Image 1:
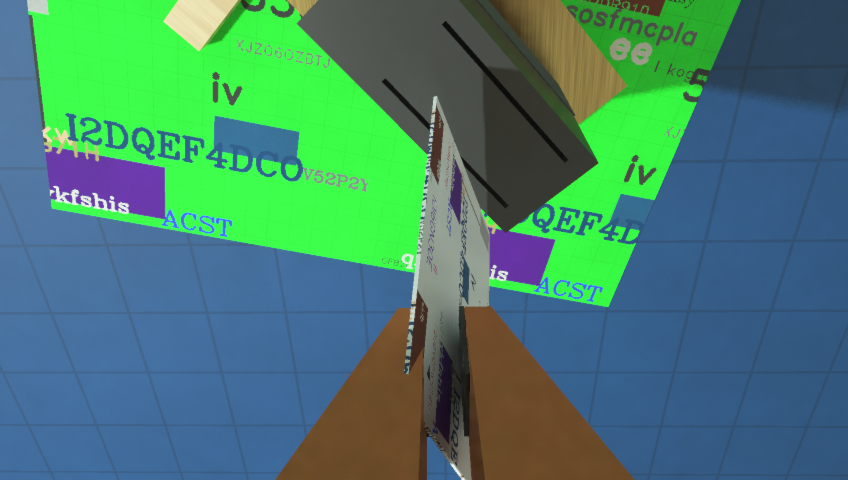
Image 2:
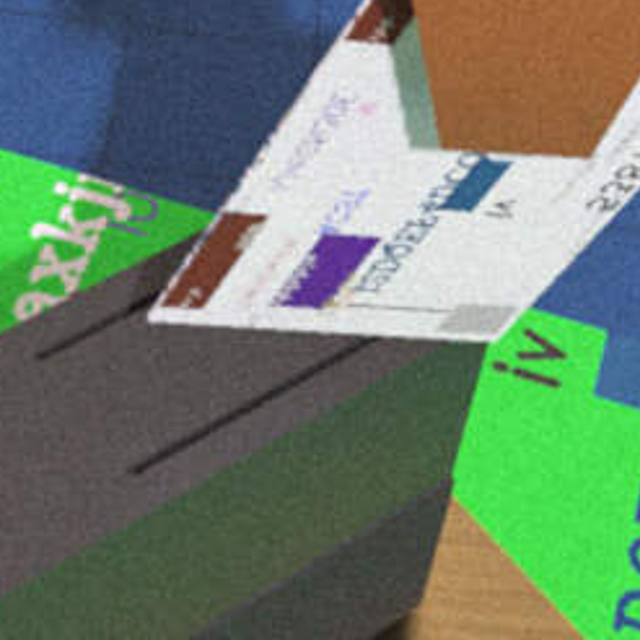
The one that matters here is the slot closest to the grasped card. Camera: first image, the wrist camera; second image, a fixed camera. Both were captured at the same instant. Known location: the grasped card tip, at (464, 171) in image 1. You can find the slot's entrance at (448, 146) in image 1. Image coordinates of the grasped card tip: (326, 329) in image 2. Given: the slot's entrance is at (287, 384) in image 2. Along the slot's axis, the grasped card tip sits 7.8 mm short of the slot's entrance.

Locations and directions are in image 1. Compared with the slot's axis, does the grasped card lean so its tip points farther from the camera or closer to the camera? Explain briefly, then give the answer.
If it were straight, the grasped card would be seen about 24° from end-on
It's seen about 42° from end-on
Its tail end leans 42 - 24 = 18° farther from the camera, so its tip points closer to the camera
Answer: Closer

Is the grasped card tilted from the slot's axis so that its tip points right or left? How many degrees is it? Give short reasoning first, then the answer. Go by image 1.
Tip at (464, 171)
50 mm back along its center line: (457, 313)
If it were straight, that would be at (471, 265)
The difference has a component of 16.4 px left
At about 4.38 px/mm, that's 16.4 / 4.38 = 3.7 mm
Its tail end leans asin(3.7 / 50) = 4° that way, so its tip points right
Answer: Right, 4°

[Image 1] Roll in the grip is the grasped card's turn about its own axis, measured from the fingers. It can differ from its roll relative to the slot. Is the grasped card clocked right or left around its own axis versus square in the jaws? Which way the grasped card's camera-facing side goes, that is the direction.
Left

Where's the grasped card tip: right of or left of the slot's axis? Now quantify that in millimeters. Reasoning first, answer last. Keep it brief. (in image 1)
Tip at (464, 171), slot at (448, 146)
Gap along the axis ≈ 7.8 mm
Pushed straight in, it lands at (463, 160)
Its miss has a component of 14.4 px right
Scale that way ≈ 3.36 px/mm
Offset = 14.4 / 3.36 = 4.3 mm
Answer: Right, 4.3 mm

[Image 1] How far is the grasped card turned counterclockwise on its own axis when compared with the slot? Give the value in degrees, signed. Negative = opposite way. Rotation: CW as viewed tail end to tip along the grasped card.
-25

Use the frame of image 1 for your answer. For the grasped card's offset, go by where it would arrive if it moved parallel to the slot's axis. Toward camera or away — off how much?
4.6 mm away from the camera.

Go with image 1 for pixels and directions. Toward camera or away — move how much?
4.6 mm toward the camera.
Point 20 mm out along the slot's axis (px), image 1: (449, 175)
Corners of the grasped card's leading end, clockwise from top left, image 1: (435, 100), (438, 99), (488, 229), (485, 229)
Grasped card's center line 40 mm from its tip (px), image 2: (456, 169)
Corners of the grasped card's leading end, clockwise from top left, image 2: (156, 316), (484, 336), (486, 341), (158, 322)
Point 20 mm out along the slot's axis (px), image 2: (303, 294)
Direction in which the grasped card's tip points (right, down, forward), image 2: [-0.32, 0.61, 0.72]
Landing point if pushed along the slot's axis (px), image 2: (319, 363)

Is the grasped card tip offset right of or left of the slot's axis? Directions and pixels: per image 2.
Right

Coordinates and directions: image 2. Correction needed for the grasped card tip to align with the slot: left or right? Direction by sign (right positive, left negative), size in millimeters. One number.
-3.9
